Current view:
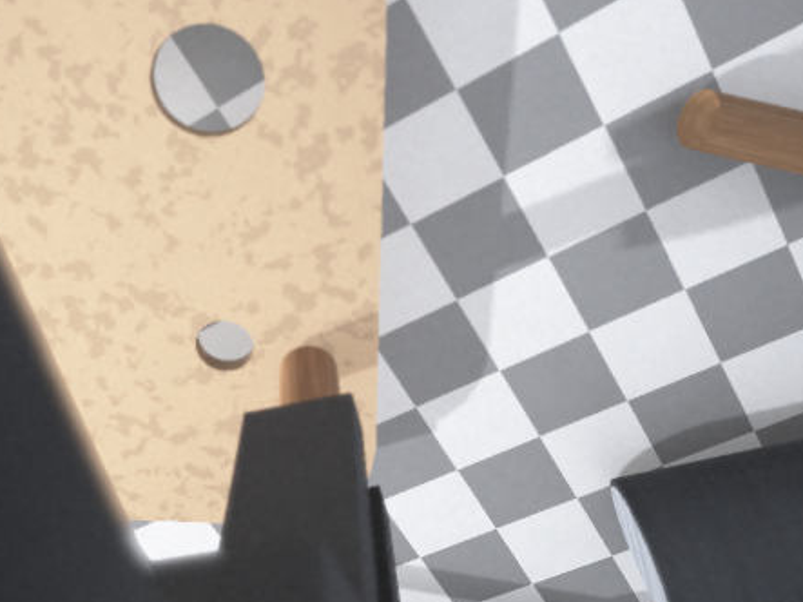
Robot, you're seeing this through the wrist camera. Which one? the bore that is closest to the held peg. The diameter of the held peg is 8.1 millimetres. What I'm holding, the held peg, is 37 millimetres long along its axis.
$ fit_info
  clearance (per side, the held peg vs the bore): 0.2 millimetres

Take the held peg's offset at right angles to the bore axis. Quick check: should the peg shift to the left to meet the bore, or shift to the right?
It should shift to the left.
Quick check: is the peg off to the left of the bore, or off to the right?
It's off to the right.
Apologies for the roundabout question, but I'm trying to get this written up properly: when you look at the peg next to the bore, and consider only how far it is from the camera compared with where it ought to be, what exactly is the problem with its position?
It's too far from the camera
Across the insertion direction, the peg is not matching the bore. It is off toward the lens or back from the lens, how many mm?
Back from the lens, 1 mm.
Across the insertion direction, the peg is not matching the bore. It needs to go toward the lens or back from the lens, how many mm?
Toward the lens, 1 mm.
